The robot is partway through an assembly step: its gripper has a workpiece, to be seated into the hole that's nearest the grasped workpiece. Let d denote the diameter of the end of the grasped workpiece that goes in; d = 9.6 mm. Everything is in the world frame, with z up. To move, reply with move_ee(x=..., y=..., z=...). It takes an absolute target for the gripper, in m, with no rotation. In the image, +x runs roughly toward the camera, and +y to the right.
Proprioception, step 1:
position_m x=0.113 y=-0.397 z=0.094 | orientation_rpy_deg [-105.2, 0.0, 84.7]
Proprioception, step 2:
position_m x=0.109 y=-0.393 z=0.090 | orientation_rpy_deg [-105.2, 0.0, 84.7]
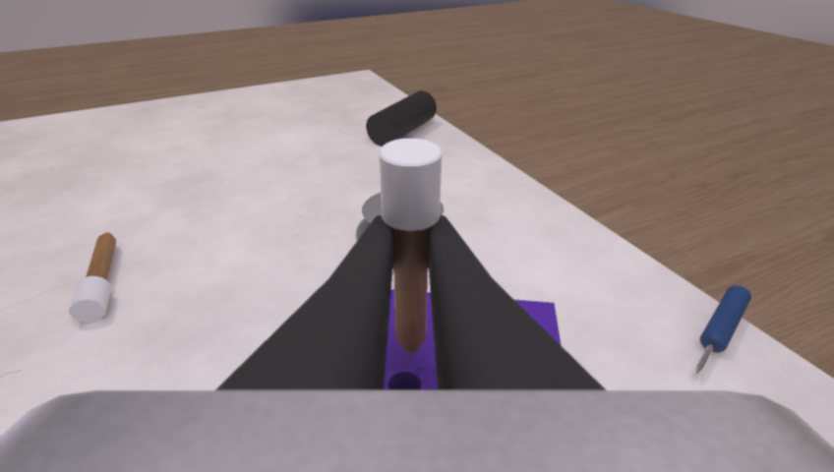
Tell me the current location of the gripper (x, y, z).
x=0.109 y=-0.393 z=0.090
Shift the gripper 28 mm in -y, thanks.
move_ee(x=0.109, y=-0.421, z=0.090)
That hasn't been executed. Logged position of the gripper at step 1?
x=0.113 y=-0.397 z=0.094
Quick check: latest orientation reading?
[-105.2, 0.0, 84.7]
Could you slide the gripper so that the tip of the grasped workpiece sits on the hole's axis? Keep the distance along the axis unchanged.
move_ee(x=0.116, y=-0.396, z=0.090)
